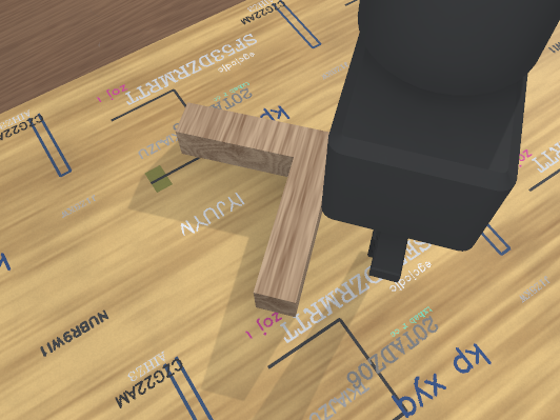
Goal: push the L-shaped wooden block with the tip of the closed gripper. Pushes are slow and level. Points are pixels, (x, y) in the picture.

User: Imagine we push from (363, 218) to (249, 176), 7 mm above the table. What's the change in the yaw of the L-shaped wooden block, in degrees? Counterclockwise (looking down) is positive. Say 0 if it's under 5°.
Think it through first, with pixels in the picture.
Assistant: In the picture, it goes mostly left.
The center of mass is at (274, 184).
The push's line passes through the center of mass.
Pushing left, through the center of mass, slides it with almost no turn.
Answer: 0
